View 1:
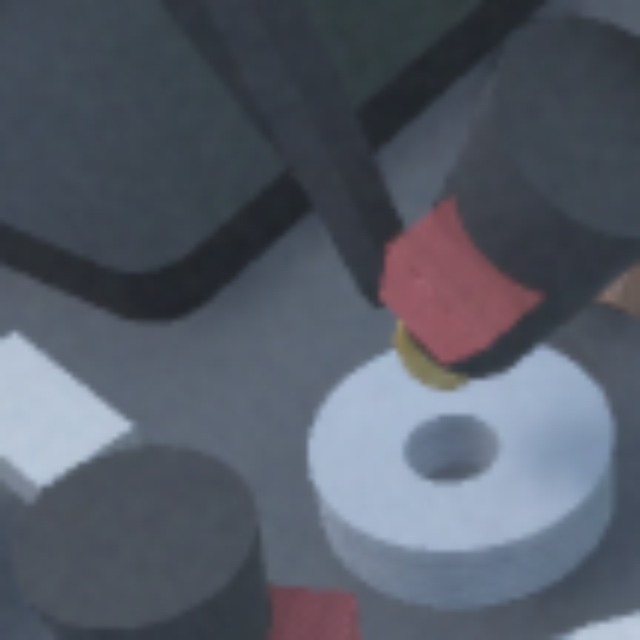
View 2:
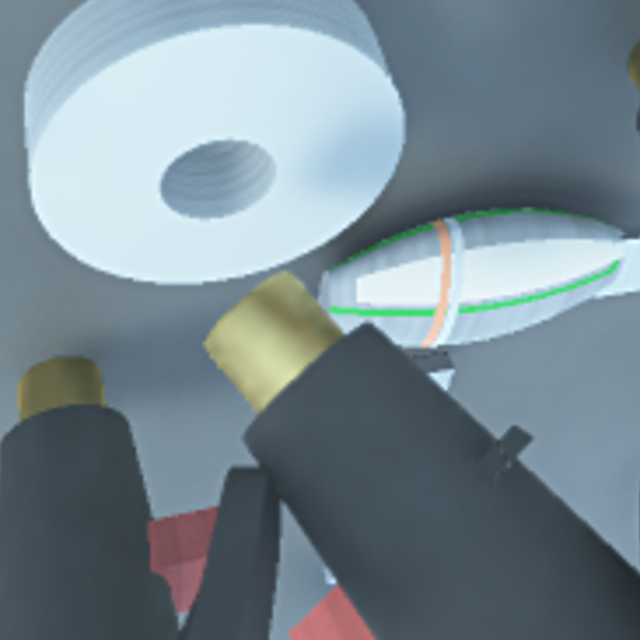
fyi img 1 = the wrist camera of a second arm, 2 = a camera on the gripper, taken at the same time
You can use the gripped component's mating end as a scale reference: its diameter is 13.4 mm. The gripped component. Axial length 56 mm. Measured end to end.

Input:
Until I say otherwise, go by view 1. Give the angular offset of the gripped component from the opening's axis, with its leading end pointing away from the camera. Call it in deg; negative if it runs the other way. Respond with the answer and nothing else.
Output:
23.7

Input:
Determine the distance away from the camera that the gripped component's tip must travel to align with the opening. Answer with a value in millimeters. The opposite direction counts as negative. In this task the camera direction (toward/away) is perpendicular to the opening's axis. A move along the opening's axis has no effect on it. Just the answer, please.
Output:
0.5

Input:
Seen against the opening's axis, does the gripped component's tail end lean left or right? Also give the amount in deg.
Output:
24.2° right

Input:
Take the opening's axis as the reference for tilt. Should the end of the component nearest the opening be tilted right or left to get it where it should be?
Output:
right
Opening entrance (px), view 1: x=451, y=447
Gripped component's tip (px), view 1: x=437, y=350
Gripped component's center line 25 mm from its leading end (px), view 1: x=503, y=262
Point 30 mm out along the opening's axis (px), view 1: x=429, y=293
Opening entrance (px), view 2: x=218, y=180
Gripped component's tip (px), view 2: x=247, y=308
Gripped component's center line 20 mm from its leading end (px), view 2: x=357, y=437
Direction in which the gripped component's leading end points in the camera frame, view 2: [-0.68, -0.69, 0.24]
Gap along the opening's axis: 20.2 mm
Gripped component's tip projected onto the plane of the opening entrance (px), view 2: x=219, y=183
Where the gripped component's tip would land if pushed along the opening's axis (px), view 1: x=451, y=450

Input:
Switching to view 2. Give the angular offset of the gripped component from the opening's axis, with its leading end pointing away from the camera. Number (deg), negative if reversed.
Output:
-21.3

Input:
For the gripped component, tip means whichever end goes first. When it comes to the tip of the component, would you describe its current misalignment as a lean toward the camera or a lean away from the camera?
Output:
Toward
